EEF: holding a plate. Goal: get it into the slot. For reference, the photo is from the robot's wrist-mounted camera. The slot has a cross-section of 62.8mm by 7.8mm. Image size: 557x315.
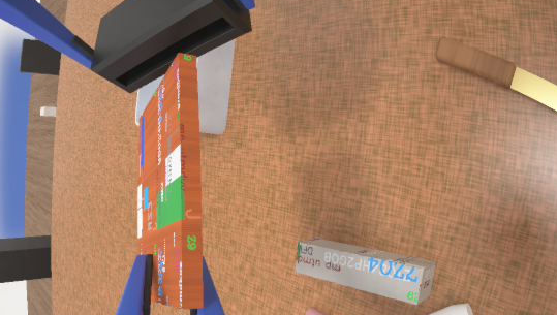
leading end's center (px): (163, 91)
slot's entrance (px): (169, 54)
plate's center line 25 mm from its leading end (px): (163, 145)
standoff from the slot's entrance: 15 mm
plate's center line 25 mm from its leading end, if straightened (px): (160, 141)
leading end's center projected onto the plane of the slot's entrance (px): (164, 65)
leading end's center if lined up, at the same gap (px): (167, 81)
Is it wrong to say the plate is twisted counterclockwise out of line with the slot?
No
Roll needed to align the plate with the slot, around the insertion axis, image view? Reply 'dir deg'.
cw 30
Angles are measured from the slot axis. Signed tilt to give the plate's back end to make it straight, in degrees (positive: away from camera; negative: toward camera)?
-9°
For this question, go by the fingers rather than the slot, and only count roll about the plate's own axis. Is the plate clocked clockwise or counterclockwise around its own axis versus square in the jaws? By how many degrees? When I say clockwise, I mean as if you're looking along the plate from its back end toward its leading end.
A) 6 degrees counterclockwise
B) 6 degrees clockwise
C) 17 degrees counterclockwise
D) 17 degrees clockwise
D
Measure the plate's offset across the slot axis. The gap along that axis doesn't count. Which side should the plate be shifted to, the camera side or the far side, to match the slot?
The camera side, 7 mm.
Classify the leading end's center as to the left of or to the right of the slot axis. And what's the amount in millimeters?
left, 2 mm
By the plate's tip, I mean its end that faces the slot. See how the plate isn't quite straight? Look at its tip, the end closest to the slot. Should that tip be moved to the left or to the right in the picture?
Right
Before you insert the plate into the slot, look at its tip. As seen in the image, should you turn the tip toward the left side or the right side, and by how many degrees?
The right side, 3 degrees
